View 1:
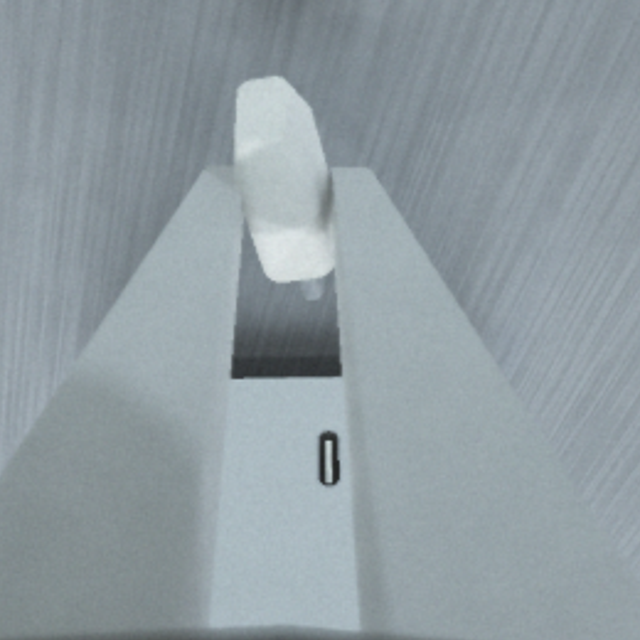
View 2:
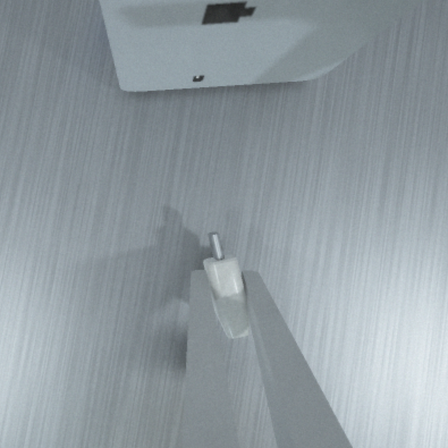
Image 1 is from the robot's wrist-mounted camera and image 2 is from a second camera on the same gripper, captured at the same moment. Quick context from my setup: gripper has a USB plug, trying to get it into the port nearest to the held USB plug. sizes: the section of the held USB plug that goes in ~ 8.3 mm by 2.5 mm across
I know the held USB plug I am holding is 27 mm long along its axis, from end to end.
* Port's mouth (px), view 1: (328,458)
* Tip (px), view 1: (312,273)
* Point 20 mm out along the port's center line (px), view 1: (325,375)
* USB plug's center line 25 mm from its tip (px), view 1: (266,123)
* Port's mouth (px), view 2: (198,78)
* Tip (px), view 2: (213,232)
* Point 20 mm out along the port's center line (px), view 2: (203,148)
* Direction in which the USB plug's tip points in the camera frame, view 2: [-0.21, -0.97, 0.14]
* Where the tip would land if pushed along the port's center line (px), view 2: (201,76)
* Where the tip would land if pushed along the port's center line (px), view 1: (322,471)

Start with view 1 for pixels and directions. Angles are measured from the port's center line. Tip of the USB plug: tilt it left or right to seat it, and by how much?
Left by 9.3°

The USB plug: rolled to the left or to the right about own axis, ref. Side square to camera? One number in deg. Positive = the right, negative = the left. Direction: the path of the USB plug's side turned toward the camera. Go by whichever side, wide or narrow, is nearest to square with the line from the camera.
-13.0

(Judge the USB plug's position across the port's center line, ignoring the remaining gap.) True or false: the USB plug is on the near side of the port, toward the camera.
True

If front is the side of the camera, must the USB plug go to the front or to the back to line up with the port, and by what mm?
To the back, 2 mm.

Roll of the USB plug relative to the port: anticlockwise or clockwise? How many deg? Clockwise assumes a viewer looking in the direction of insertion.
0.0 degrees

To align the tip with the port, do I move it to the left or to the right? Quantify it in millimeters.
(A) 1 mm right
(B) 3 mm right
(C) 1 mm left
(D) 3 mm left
A

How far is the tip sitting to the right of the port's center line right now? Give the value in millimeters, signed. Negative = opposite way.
-1

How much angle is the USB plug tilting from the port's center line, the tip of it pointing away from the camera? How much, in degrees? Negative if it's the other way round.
-0.3
